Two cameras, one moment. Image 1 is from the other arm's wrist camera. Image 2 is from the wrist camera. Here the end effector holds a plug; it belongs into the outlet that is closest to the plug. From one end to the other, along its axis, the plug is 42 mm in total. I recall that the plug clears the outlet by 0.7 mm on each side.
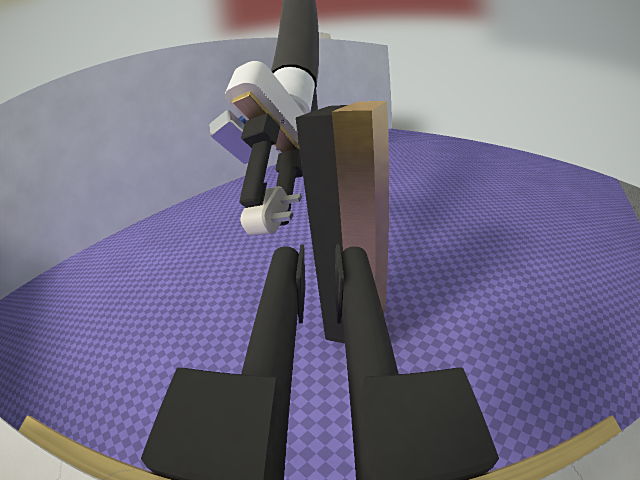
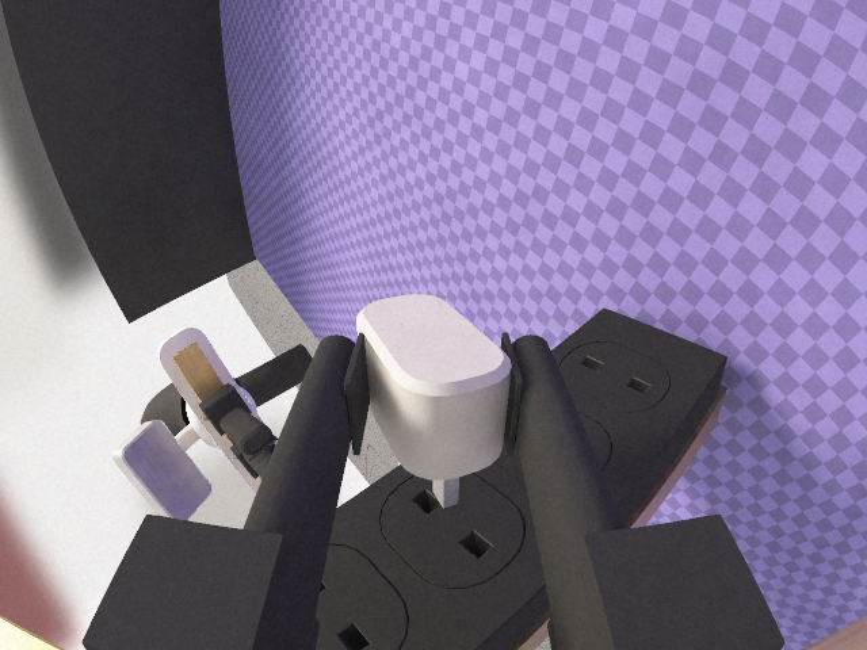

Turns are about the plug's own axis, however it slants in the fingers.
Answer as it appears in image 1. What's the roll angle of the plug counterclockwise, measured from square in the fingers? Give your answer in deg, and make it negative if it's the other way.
-24
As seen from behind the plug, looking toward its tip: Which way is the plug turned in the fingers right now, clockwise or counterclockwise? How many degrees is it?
24° counterclockwise
